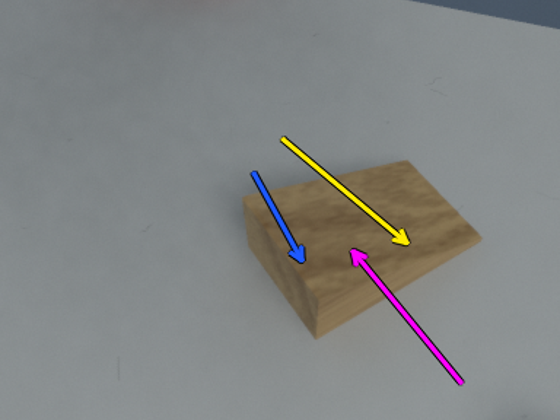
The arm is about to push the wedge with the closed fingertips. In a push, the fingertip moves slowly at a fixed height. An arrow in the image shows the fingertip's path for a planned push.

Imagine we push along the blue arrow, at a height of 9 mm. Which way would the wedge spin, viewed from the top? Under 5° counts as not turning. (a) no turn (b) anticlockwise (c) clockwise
b
